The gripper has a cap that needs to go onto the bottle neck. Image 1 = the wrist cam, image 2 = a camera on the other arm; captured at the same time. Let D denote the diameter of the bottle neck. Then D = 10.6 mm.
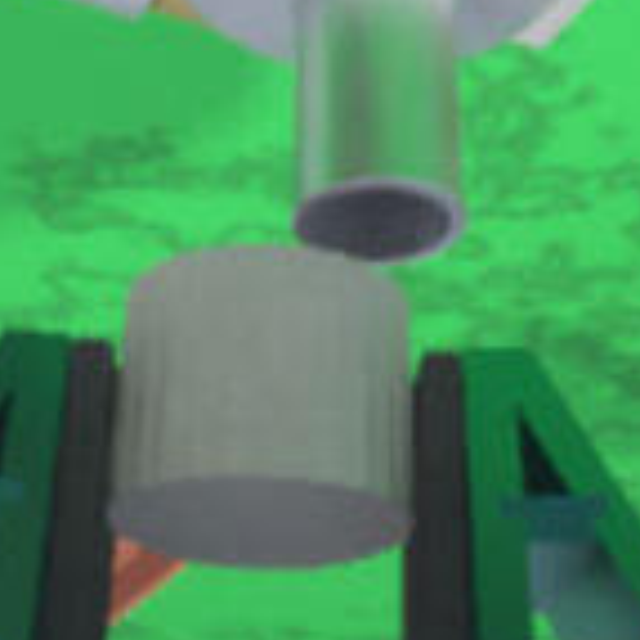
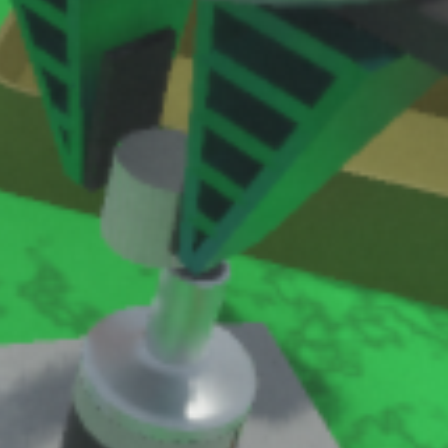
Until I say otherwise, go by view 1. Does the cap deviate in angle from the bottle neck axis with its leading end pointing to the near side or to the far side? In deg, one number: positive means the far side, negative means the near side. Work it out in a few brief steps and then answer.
Leading end at (268,310)
10 mm back along its center line: (262,457)
If it were straight, that would be at (262,457)
The difference has a component of 0.0 px to the far side
At about 6.24 px/mm, that's 0.0 / 6.24 = 0.0 mm
Its tail end leans asin(0.0 / 10) = 0° that way
So: 0
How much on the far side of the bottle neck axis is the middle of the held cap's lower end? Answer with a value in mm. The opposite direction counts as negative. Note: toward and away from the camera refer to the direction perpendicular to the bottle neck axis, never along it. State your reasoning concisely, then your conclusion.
View 1: leading end at (268,310), bottle neck at (379,226)
View 2: leading end at (153,234), bottle neck at (197,263)
Let g be the gap along the axis, d the offset away from view 1's camera, and s the offset to the right in view 1
s ≈ -6.6 mm
In view 1 it looks 5.2 mm out along the axis: 0.86 g + 0.51 d + 0.02 s = 5.2
In view 2 it looks 2.6 mm out along the axis: 0.79 g - 0.52 d - 0.32 s = 2.6
Solving: g = 3.6 mm, d = 4.5 mm
So: +4.5
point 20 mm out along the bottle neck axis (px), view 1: (382,535)
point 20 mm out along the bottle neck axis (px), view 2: (227,160)
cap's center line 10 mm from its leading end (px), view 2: (165,183)
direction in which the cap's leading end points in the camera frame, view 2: [-0.08, 0.77, 0.63]
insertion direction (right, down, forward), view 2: [-0.08, 0.77, 0.63]
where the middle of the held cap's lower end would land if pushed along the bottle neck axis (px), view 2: (148,251)
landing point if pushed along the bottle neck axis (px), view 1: (270,261)
